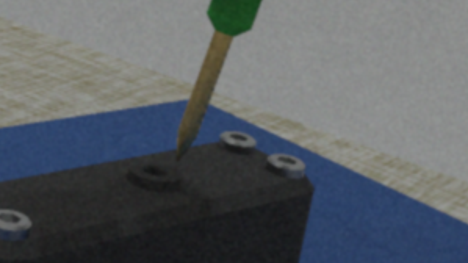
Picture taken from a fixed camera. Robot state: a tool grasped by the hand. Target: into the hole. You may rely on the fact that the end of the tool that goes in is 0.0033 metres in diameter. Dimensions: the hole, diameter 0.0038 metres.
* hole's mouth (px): (155, 170)
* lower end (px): (177, 161)
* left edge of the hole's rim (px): (143, 168)
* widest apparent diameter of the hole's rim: 23 px
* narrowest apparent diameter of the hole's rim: 8 px
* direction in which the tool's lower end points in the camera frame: [-0.32, 0.93, 0.18]
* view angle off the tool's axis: 74 deg
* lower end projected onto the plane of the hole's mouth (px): (174, 176)
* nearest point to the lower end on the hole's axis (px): (158, 155)
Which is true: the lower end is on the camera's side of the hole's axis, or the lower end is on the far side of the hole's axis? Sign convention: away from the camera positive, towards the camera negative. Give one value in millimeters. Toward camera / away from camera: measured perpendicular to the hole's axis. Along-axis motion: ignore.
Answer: -0.7
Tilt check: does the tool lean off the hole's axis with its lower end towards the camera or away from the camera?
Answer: towards
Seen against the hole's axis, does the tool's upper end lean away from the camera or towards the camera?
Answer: away
